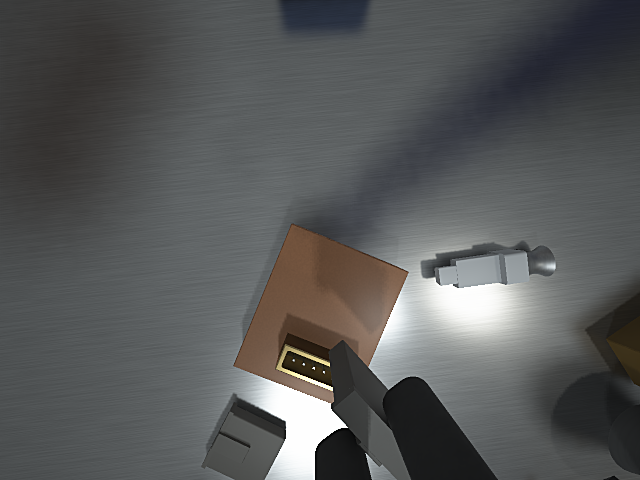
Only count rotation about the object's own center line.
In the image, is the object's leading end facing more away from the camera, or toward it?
away
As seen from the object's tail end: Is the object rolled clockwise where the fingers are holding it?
no
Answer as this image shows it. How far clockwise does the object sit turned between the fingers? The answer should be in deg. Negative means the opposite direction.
-4
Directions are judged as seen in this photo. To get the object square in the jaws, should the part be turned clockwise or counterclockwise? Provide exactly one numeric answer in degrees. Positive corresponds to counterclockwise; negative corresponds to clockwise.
-4
